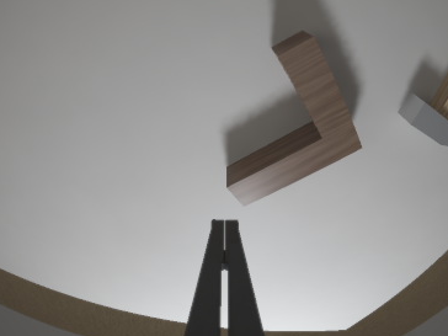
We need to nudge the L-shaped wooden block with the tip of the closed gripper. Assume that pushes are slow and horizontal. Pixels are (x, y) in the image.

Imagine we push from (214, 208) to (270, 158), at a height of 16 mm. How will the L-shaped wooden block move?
It slides along with almost no turn.
